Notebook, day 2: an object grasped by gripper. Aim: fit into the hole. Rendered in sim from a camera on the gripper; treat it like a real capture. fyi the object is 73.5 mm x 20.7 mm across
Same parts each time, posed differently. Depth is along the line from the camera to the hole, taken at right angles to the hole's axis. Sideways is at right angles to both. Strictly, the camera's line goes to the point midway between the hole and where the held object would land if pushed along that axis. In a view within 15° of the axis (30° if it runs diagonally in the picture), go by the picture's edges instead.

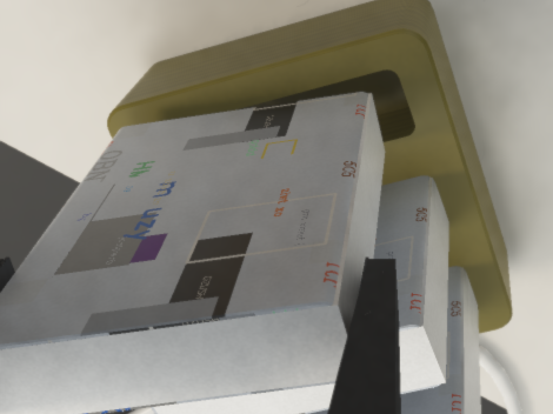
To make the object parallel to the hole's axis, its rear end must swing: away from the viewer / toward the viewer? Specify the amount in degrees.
0°

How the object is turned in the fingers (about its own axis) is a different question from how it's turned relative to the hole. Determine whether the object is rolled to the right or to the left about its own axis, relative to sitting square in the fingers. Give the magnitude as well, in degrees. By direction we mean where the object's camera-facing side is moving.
left, 8°

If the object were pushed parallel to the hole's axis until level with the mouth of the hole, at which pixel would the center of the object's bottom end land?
(258, 129)

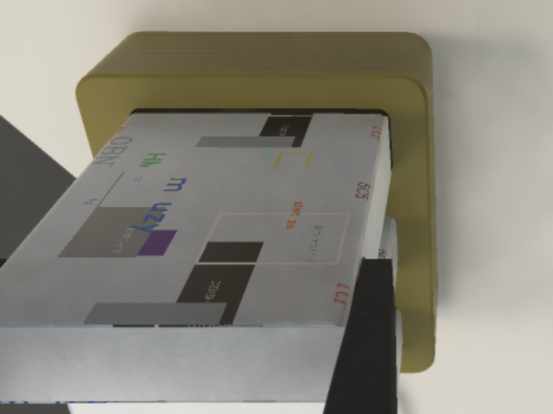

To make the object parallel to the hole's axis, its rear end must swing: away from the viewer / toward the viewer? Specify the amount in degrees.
0°

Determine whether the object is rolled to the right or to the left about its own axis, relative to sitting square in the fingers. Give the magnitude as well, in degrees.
0°

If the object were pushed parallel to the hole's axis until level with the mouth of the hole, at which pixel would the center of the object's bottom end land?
(263, 142)

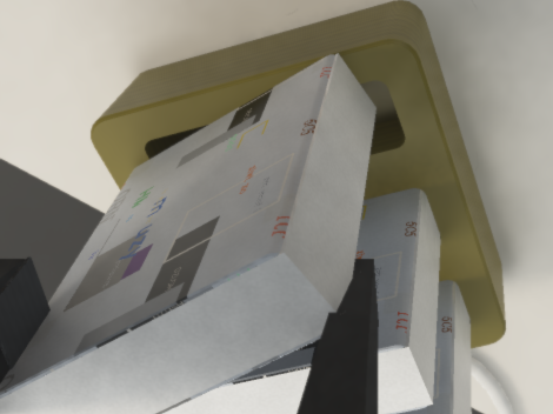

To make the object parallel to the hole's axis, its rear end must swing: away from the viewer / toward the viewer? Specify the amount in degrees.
0°

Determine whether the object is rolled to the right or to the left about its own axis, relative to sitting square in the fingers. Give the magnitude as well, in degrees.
left, 30°

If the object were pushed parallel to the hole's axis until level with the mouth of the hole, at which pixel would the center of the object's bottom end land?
(252, 139)

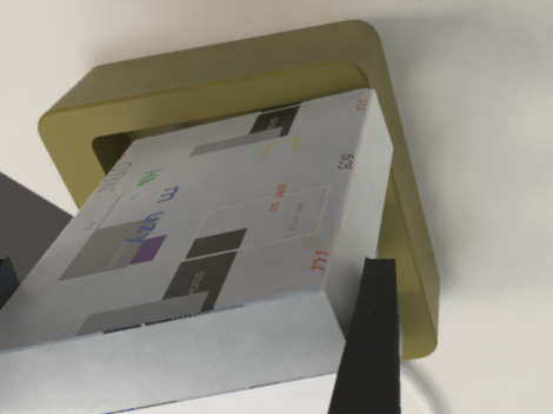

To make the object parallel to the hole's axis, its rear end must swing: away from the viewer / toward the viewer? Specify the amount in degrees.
0°

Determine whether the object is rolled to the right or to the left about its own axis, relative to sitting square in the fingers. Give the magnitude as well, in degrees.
left, 14°

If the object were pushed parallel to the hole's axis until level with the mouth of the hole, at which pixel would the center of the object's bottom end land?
(265, 139)

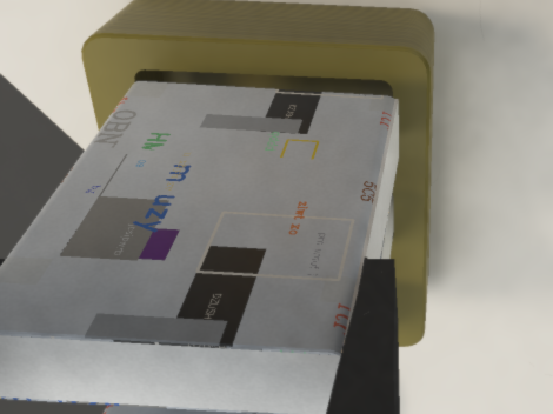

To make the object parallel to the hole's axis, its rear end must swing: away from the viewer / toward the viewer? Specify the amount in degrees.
toward, 7°

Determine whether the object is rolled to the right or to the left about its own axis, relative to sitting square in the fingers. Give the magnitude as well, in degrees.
right, 2°

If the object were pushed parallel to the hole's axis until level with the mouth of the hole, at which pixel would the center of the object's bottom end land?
(276, 104)

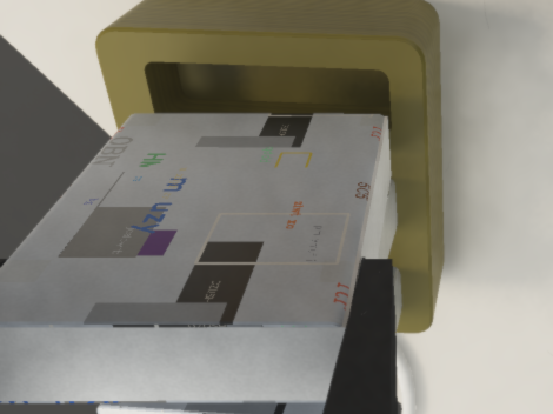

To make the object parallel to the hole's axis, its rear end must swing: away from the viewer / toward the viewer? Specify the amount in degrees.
away, 4°

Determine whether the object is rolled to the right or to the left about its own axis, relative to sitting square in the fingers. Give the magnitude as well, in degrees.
0°

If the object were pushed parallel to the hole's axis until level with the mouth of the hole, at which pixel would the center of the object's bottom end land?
(279, 118)

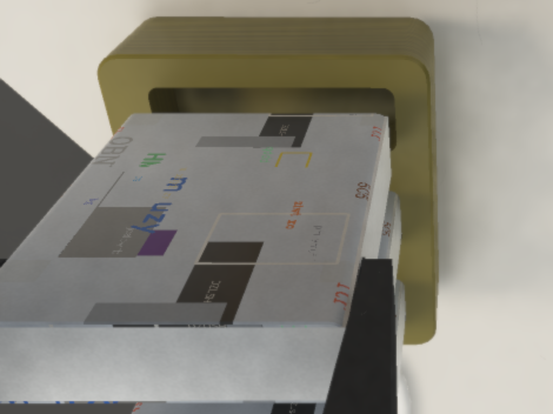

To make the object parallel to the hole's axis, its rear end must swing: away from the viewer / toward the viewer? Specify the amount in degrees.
0°

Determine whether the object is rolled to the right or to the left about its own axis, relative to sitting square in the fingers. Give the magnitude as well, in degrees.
0°

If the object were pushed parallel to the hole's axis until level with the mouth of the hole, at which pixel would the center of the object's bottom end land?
(274, 120)
